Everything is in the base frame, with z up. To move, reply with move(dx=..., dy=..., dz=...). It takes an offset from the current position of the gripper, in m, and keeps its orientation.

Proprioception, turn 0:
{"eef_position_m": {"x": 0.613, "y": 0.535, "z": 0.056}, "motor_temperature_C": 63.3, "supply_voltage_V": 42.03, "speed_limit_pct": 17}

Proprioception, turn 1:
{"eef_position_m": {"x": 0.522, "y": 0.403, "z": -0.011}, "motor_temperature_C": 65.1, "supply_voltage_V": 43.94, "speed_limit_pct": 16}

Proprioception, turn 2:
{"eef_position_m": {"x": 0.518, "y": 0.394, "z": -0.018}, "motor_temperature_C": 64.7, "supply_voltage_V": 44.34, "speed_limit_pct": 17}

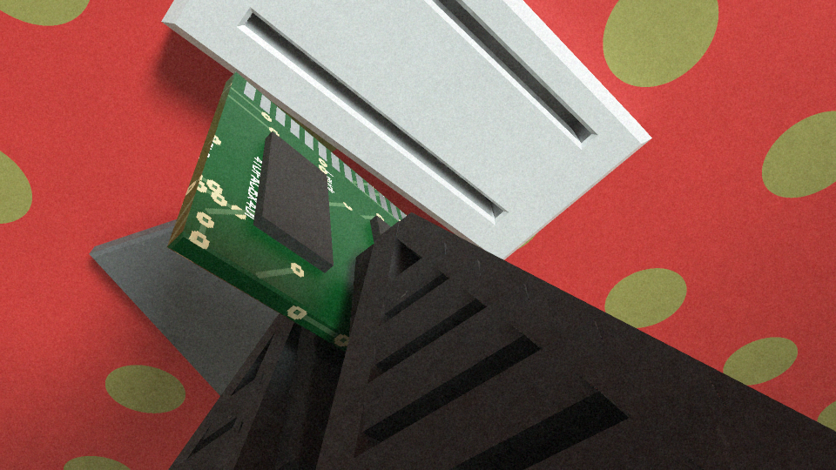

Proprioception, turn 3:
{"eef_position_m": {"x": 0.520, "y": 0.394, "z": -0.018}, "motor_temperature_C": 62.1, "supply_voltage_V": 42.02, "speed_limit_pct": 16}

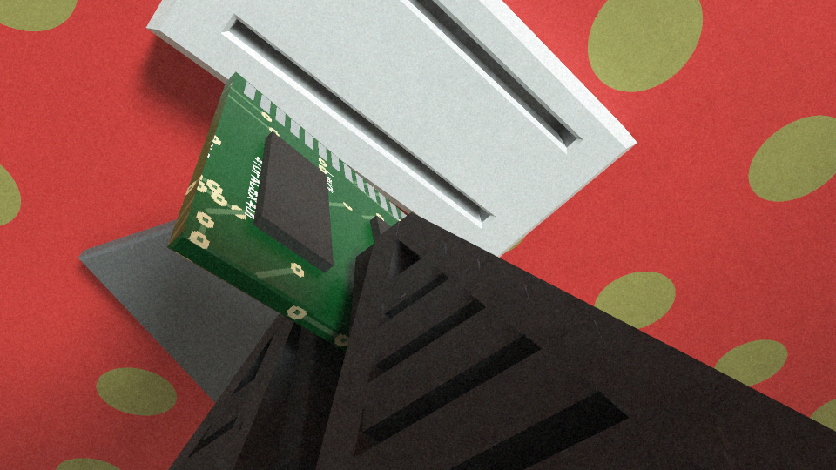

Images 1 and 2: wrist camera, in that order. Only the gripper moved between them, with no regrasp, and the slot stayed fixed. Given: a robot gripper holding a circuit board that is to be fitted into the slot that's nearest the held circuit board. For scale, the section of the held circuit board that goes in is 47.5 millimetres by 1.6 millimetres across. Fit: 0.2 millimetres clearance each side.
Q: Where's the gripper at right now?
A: {"x": 0.520, "y": 0.394, "z": -0.018}
